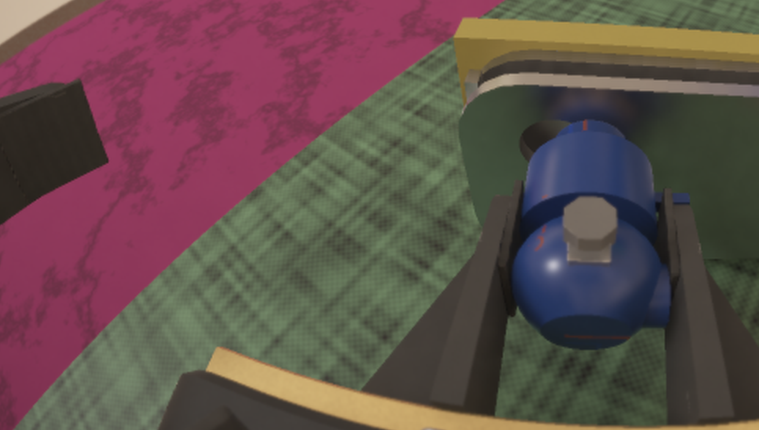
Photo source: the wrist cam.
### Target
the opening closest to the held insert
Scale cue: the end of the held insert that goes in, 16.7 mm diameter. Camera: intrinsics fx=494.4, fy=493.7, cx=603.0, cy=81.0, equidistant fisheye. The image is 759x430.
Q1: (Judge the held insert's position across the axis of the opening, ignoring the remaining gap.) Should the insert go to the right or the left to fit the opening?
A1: It should go to the left.

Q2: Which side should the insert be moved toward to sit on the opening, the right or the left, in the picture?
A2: left

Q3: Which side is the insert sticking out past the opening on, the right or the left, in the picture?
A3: right

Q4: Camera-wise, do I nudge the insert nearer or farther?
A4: farther
